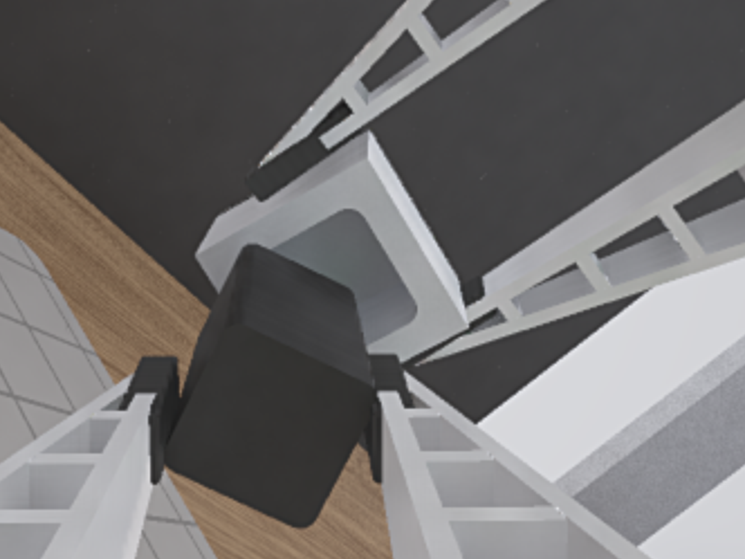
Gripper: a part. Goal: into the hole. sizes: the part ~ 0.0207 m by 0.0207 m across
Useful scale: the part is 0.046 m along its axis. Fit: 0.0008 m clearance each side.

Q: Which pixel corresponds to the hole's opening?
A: (331, 291)

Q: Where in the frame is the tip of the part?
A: (275, 320)

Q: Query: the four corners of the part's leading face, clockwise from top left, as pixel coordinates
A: (246, 238), (359, 292), (303, 400), (192, 347)

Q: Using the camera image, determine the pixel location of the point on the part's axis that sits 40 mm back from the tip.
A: (270, 409)

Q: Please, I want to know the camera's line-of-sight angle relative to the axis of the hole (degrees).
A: 20°

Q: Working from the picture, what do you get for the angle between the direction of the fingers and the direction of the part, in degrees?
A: 0°

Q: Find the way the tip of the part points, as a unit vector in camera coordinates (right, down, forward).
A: [0.02, -0.17, 0.99]

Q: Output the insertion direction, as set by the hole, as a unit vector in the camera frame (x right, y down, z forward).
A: [0.10, -0.24, 0.96]

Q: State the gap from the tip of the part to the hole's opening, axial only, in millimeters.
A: 1.6 mm

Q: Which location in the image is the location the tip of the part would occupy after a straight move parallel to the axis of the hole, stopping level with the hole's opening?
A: (276, 316)

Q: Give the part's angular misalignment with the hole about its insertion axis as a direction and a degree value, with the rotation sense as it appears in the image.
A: anticlockwise 33 deg

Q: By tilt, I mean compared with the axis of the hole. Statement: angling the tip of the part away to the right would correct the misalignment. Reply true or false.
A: true

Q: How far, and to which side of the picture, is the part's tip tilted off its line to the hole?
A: 4° to the left

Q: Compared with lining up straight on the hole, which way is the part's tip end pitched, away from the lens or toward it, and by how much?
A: Away from the lens, 5°

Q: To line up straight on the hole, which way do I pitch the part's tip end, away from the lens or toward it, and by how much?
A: Toward the lens, 5°

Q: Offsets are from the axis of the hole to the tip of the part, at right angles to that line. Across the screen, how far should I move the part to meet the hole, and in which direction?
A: 8.0 mm to the right

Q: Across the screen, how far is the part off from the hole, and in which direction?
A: 8.0 mm to the left

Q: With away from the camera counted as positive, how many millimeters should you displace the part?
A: -6.4 mm

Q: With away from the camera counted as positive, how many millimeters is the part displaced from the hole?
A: 6.4 mm

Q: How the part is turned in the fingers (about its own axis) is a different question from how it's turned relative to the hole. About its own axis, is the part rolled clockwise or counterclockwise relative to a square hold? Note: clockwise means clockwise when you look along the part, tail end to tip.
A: Clockwise
